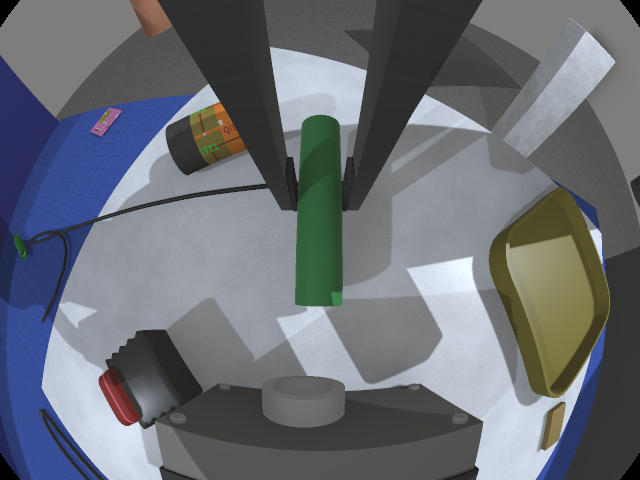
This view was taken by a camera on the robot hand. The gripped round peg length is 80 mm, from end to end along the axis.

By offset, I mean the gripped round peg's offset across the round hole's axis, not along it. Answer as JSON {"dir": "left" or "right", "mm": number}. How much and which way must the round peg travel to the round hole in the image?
{"dir": "left", "mm": 5.7}
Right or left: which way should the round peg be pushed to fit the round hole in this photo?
It should be pushed to the left.
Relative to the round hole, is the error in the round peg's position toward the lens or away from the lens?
Away from the lens
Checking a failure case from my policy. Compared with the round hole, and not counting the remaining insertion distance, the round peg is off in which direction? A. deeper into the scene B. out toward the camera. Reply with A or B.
A
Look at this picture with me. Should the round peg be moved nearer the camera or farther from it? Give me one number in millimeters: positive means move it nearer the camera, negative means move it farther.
+5.1 mm
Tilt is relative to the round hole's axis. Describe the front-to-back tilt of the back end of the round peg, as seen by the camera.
Leaning toward the camera
